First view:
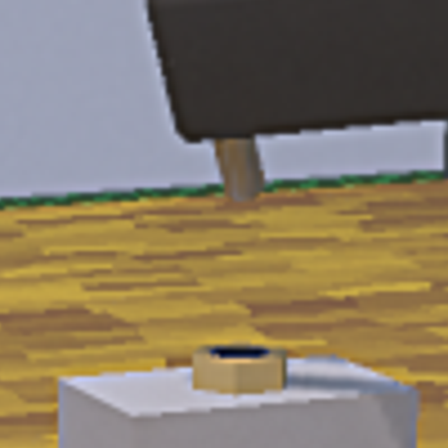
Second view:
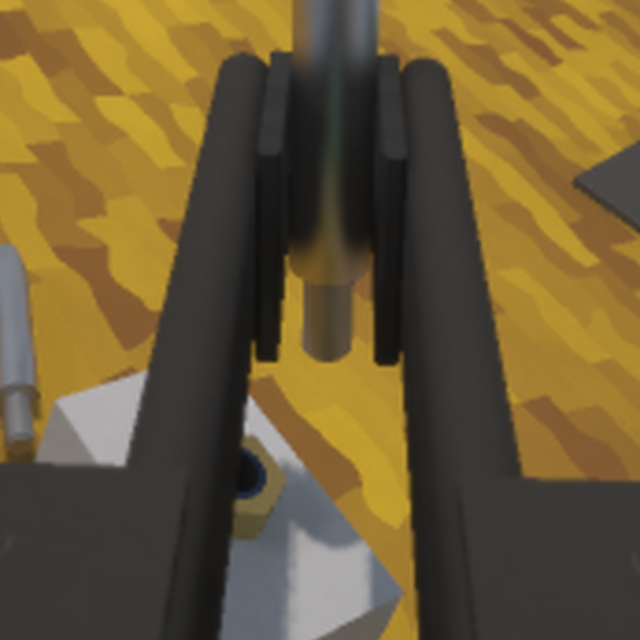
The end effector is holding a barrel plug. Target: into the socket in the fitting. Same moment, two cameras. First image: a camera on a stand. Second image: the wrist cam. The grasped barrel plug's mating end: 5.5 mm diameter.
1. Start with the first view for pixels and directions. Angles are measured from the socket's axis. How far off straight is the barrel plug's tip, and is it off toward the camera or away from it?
15°, away from the camera
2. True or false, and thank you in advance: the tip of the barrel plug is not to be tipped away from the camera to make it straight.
True
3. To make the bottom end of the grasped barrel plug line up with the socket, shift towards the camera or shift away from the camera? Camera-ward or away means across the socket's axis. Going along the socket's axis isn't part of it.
towards
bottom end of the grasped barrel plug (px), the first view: [246, 194]
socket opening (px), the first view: [239, 352]
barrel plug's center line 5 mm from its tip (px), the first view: [238, 160]
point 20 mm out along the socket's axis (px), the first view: [240, 200]
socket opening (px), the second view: [234, 471]
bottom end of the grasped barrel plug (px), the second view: [326, 352]
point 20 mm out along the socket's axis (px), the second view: [287, 343]
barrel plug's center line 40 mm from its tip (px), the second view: [335, 9]
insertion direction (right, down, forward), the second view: [-0.32, 0.85, 0.41]
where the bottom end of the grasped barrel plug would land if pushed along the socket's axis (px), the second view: [271, 478]
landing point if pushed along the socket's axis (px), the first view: [245, 345]
